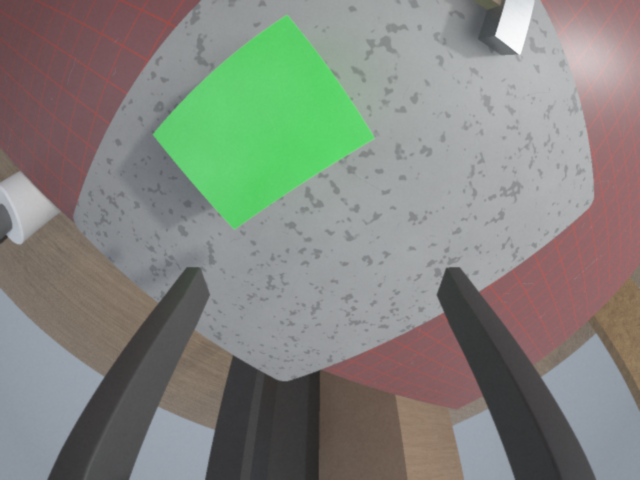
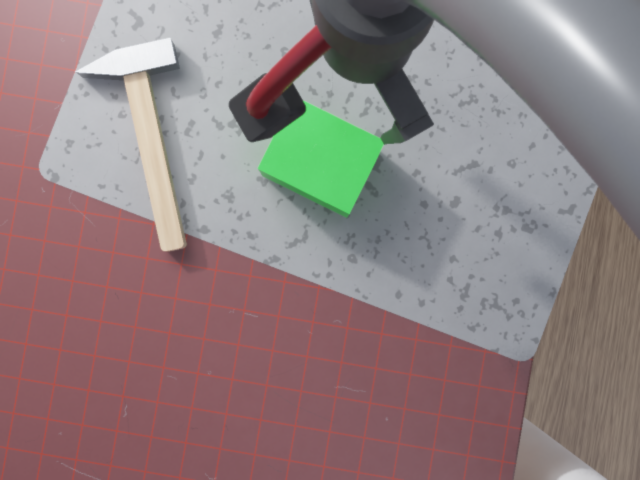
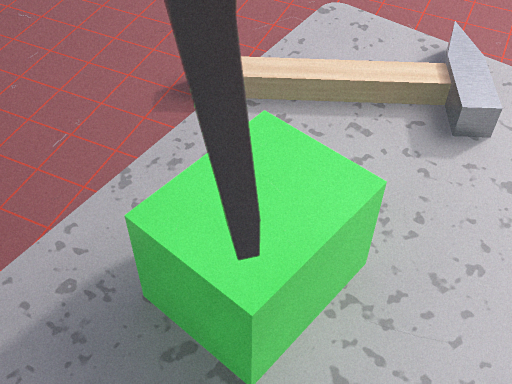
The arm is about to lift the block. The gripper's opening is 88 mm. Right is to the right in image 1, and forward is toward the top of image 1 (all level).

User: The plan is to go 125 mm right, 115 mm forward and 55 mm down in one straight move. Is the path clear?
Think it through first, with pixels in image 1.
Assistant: Path of the gripper's tip: [323, 285] to [548, 42]
Height above the table: 97 mm to 42 mm
Nothing is in the way.
Answer: Yes
